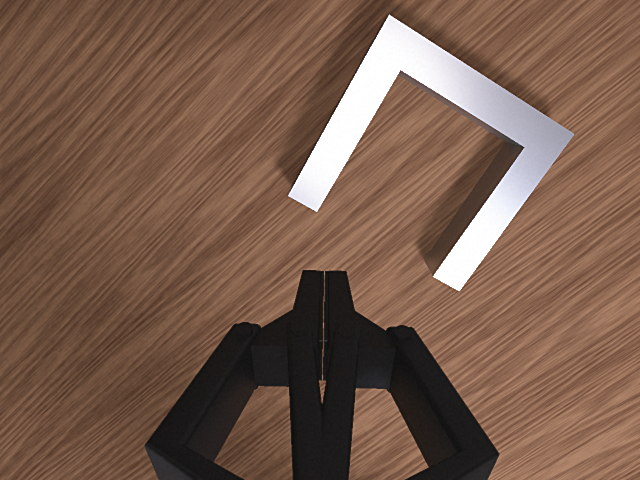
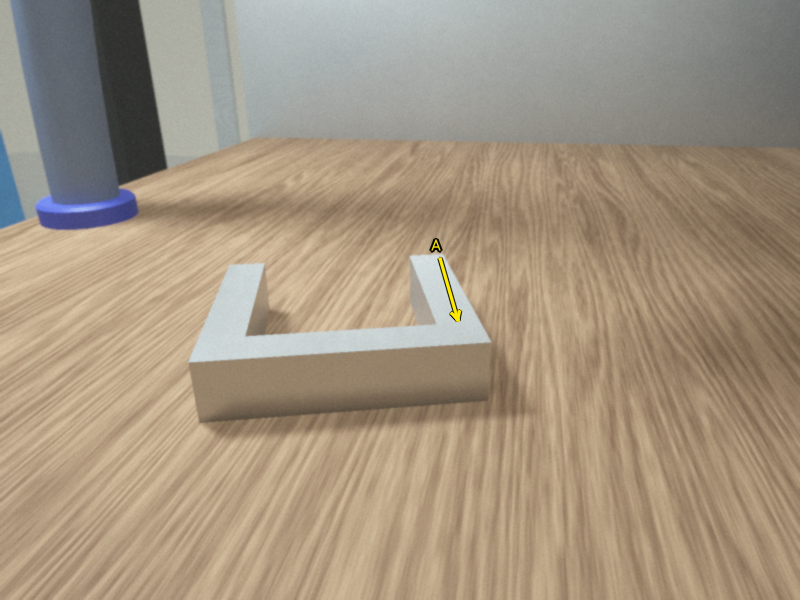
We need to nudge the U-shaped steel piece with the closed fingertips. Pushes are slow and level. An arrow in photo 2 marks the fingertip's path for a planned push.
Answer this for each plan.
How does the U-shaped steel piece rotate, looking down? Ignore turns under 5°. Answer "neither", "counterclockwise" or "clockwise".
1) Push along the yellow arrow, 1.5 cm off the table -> clockwise
